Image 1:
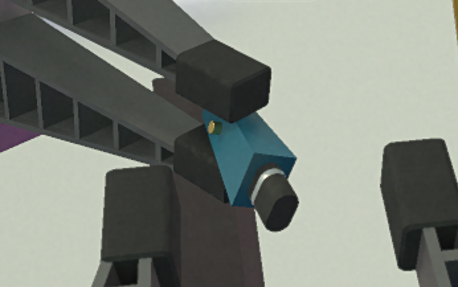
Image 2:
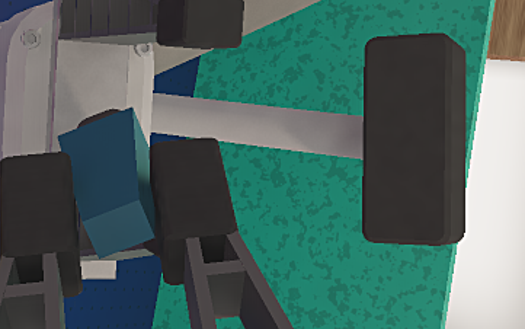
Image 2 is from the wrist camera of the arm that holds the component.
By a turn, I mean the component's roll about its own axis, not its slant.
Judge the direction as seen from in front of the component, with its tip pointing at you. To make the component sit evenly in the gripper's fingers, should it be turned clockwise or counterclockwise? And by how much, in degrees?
17 deg counterclockwise
